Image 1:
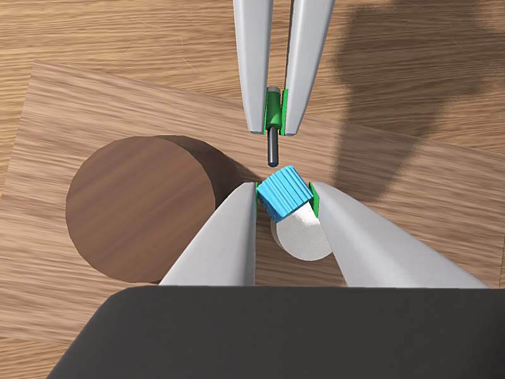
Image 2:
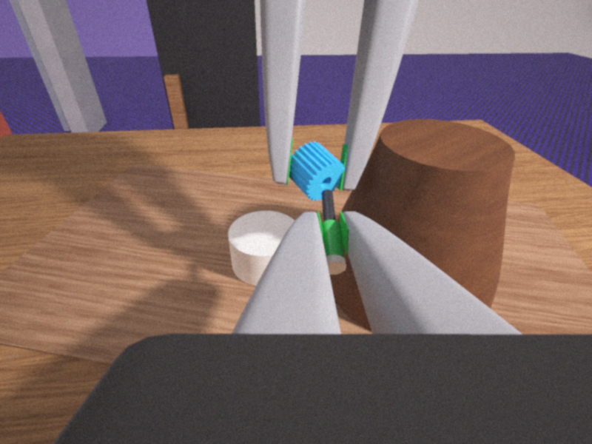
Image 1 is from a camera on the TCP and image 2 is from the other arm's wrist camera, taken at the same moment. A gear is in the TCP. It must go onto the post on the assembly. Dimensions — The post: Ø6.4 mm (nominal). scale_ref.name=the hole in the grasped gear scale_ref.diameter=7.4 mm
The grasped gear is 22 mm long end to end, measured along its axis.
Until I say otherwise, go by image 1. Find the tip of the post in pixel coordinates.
(273, 166)
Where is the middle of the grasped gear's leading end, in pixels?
(273, 179)
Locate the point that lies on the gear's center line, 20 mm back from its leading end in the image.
(293, 207)
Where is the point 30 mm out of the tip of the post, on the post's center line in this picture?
(274, 216)
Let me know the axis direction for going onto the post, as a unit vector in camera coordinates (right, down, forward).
[0.00, -0.97, 0.26]
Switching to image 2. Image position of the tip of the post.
(326, 191)
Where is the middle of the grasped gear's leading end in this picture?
(326, 182)
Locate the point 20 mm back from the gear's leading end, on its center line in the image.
(306, 162)
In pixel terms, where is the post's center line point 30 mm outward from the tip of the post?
(324, 158)
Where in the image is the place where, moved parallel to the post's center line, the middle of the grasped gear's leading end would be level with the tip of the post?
(327, 192)
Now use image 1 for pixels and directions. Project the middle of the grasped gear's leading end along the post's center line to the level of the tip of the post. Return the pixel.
(272, 166)
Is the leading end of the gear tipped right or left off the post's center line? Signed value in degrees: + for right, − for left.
-33.9
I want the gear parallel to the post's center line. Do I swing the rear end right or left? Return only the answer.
Left
